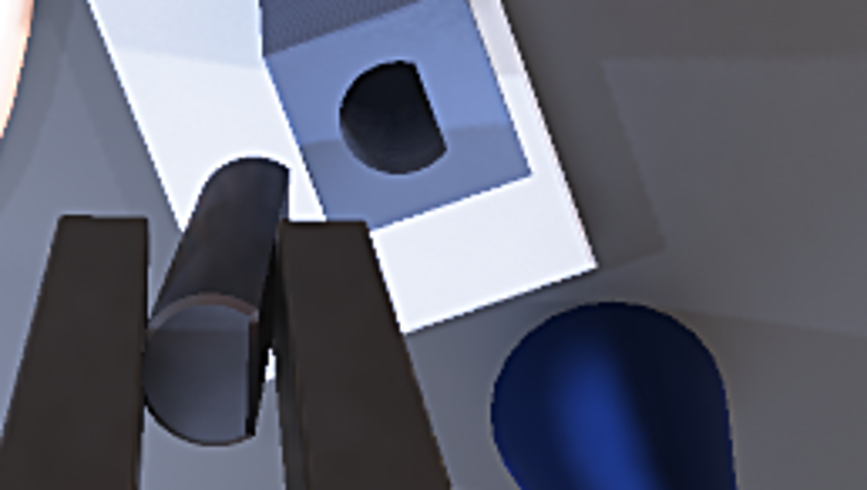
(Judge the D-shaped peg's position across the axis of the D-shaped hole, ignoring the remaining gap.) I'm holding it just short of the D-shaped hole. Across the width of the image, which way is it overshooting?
To the left.
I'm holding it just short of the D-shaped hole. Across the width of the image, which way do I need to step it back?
To the right.
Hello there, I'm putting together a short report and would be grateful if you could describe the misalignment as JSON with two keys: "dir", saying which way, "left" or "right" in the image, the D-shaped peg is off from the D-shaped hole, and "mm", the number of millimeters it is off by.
{"dir": "left", "mm": 17.6}
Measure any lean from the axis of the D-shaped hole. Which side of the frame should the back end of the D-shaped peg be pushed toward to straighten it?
Right
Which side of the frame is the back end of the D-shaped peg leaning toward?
Left
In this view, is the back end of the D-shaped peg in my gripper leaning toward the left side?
Yes
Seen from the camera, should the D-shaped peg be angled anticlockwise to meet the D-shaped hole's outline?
Yes
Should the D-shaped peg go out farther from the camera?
No
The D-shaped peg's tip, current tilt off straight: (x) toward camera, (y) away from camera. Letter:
y
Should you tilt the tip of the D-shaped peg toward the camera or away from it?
toward
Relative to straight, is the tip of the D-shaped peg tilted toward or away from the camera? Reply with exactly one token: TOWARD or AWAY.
AWAY
